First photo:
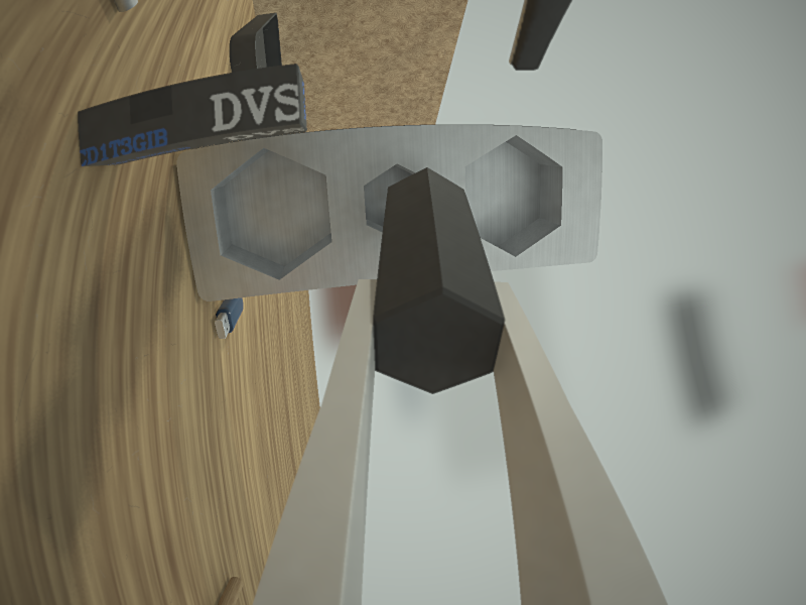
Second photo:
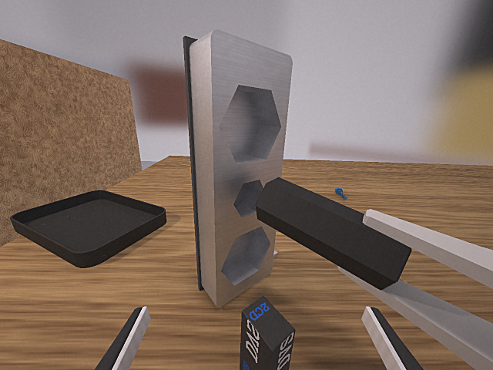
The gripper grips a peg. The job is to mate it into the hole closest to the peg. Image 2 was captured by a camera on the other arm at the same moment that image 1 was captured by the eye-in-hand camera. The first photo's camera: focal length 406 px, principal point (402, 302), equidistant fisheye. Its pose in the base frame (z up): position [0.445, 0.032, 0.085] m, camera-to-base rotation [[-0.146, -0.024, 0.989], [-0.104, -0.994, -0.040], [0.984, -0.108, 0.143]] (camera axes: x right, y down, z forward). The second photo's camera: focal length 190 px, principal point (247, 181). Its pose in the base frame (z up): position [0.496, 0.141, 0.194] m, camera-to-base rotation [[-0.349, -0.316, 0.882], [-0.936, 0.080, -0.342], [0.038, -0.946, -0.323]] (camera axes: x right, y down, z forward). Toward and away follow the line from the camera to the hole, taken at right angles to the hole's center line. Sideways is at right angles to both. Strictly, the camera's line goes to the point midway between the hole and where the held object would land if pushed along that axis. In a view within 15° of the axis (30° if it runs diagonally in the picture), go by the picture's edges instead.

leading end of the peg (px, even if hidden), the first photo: (425, 206)
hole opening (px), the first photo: (399, 202)
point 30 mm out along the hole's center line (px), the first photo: (409, 210)
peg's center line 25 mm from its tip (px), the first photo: (427, 230)
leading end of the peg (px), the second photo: (266, 197)
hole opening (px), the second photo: (250, 199)
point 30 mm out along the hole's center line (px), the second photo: (273, 210)
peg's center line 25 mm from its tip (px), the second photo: (292, 210)
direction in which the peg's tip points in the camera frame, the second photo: [-0.80, -0.39, 0.45]
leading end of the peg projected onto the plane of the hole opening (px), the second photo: (251, 190)
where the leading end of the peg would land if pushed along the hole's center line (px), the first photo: (416, 201)
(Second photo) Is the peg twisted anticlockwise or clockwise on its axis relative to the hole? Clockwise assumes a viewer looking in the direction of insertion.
clockwise
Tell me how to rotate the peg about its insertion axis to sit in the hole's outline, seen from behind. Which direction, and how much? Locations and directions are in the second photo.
Counterclockwise, 2 degrees
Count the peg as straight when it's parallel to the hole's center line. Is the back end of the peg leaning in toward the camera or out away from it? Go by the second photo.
away
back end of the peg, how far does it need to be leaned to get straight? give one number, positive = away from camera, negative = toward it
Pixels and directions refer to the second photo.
-19°
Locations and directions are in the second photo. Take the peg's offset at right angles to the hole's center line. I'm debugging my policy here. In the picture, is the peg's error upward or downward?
Upward
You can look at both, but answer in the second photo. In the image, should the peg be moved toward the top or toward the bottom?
Bottom
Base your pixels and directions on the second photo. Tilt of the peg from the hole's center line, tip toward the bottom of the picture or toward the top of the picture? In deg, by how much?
1° up
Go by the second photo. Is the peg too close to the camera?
Yes.
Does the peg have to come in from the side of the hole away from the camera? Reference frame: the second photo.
No
